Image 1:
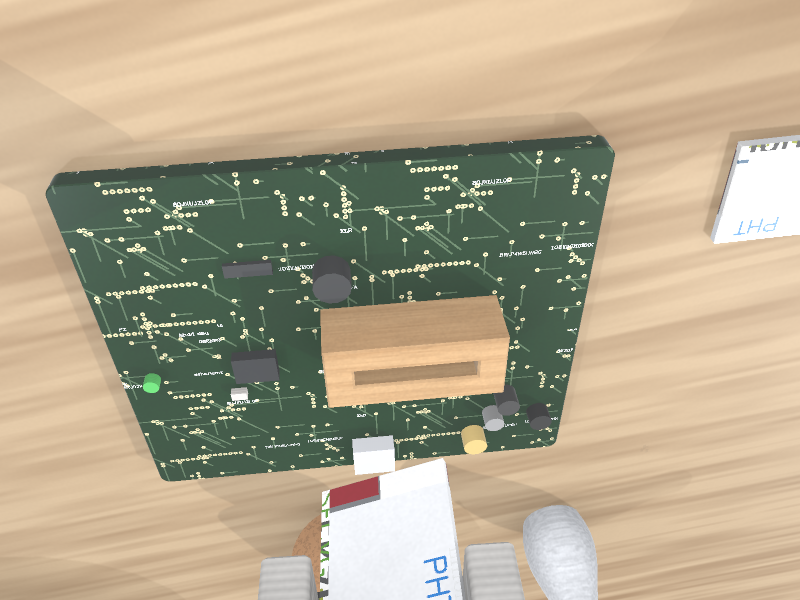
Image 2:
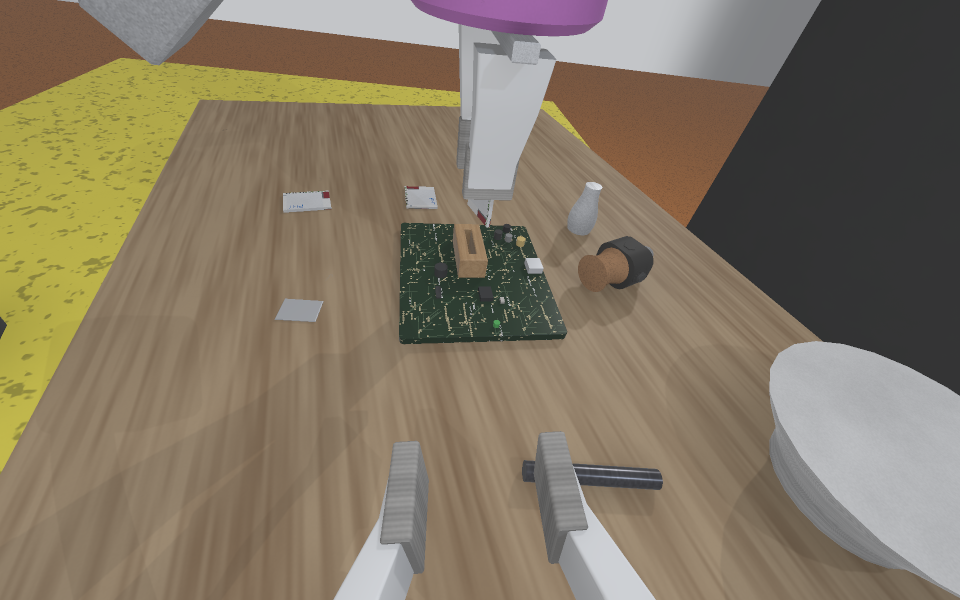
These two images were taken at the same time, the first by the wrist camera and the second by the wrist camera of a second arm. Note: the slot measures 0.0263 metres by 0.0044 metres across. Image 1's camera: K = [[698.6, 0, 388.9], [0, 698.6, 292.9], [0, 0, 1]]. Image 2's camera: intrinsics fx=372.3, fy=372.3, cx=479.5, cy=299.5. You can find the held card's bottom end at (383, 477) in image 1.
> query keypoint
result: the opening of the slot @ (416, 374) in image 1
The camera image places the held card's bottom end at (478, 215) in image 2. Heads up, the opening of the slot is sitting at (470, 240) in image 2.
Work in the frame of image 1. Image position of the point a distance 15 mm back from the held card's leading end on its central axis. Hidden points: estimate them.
(387, 551)
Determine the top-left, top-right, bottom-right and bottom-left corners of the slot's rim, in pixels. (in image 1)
(354, 373), (478, 362), (477, 376), (355, 387)
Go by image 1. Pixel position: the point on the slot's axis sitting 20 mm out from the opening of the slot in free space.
(429, 452)
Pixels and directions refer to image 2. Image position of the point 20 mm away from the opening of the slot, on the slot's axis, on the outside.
(473, 213)
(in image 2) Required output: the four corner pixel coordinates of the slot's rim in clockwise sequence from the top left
(464, 228), (471, 229), (476, 253), (469, 253)
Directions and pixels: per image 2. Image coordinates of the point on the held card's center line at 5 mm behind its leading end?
(479, 208)
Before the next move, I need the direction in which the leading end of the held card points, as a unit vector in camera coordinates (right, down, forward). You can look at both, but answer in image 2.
[-0.11, 0.69, 0.72]
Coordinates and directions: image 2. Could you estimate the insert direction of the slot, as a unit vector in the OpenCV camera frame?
[-0.12, 0.71, 0.69]
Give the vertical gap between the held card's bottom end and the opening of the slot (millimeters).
24.0
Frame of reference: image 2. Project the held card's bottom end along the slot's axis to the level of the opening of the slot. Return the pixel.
(473, 249)
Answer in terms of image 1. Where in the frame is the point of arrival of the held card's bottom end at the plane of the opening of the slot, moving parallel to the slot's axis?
(373, 381)
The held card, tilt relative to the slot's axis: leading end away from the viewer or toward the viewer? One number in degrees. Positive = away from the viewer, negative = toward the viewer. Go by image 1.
2
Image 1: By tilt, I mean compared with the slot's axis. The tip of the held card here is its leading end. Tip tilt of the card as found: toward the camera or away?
As found, the tip is tilted 2° away from the camera.
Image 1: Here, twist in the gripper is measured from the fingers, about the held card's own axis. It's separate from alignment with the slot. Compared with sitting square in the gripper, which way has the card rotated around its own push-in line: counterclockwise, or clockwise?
It has rotated counterclockwise, by 19 degrees.
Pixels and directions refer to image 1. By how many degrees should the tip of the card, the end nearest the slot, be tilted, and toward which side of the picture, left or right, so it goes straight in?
2° to the left
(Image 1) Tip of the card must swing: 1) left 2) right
1
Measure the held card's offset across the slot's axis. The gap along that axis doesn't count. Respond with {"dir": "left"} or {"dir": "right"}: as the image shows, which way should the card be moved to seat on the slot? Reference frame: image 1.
{"dir": "right"}
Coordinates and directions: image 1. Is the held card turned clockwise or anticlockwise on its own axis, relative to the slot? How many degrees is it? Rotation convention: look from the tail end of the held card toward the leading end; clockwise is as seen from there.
19° anticlockwise
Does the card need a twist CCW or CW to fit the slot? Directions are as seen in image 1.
It needs a 19° twist CW.
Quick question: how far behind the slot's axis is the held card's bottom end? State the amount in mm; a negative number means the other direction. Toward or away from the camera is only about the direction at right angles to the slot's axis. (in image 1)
0.3
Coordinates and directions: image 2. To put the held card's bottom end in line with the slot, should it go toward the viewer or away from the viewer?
away
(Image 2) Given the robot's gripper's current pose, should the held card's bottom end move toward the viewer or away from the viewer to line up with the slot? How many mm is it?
8.7 mm away
